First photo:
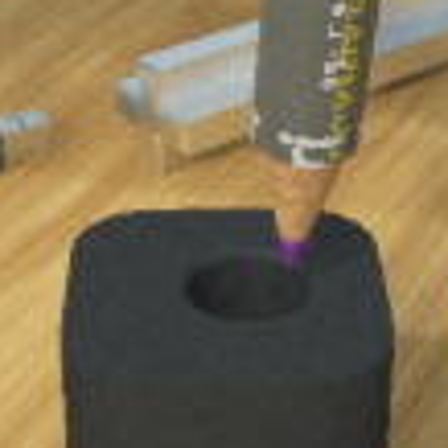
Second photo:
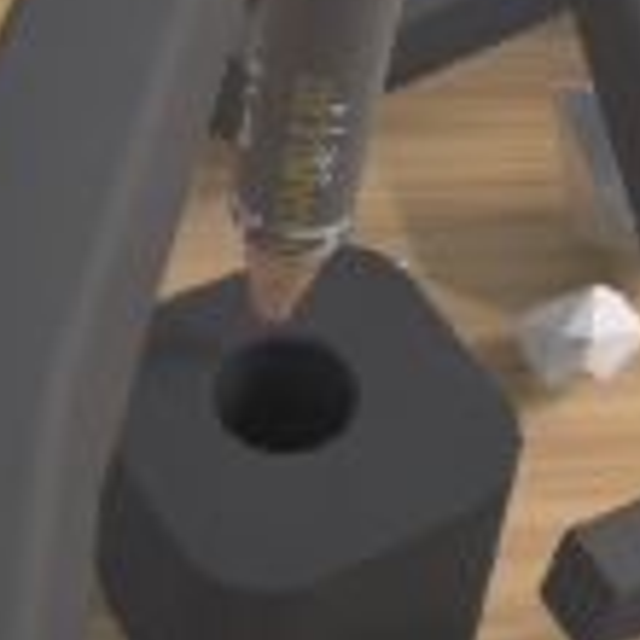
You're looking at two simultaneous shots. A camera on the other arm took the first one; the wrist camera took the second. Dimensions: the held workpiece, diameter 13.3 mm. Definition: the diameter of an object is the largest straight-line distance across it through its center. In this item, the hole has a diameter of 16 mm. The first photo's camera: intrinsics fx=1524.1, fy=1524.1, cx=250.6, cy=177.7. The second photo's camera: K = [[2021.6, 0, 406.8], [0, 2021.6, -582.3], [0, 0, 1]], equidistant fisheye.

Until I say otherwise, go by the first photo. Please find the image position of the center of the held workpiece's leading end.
[290, 261]
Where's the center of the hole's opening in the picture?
[248, 283]
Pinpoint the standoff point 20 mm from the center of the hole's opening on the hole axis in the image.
[248, 144]
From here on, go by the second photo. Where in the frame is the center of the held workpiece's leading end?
[266, 336]
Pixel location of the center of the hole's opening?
[282, 391]
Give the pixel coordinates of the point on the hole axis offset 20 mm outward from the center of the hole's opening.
[289, 288]
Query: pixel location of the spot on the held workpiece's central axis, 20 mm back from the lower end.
[290, 212]
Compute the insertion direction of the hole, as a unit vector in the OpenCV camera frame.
[-0.08, 0.88, 0.47]
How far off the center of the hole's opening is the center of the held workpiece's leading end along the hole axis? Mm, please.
3.7 mm
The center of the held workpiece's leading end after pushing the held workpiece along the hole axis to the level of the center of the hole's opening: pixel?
[265, 355]
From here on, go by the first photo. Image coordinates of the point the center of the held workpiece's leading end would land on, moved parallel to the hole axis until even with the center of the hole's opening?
[290, 286]
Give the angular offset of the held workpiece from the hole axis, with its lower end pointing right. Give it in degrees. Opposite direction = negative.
-4.1
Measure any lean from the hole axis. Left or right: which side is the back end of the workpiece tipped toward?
Right
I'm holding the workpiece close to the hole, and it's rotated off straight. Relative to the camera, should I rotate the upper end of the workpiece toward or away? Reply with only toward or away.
away
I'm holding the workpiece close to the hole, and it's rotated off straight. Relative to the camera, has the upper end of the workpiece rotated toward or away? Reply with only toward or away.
toward
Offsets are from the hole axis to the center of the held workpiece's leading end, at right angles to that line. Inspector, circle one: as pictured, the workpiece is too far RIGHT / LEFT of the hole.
Right
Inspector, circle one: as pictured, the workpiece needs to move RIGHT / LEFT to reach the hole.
Left
